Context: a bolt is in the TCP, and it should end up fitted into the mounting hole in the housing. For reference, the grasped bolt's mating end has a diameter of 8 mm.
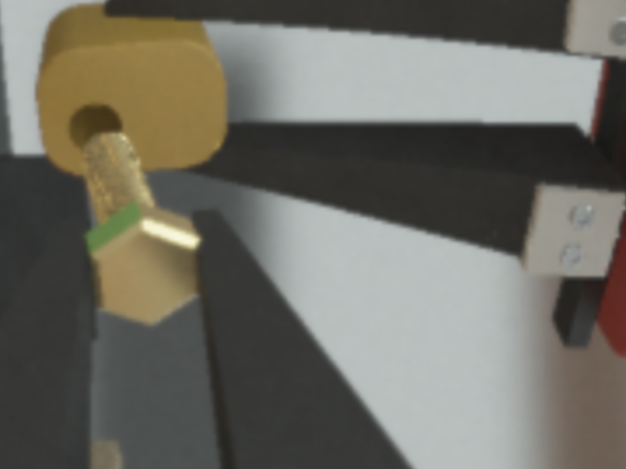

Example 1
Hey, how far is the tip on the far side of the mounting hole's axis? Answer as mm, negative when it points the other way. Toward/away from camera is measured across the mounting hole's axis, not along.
0.8
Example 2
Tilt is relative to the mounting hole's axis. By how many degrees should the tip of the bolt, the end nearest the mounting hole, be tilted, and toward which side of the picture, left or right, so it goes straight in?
6° to the right
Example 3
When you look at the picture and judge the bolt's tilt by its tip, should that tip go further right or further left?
The tip should go further right.
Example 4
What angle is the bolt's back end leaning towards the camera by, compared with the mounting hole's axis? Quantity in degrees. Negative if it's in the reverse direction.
1
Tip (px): (107, 155)
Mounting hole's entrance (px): (95, 128)
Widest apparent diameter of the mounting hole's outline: 55 px
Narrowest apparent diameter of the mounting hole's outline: 50 px
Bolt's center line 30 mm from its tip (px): (139, 252)
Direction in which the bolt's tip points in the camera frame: [-0.19, -0.47, 0.86]
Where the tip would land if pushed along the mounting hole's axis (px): (106, 133)
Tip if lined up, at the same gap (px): (96, 151)
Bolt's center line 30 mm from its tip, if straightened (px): (112, 258)
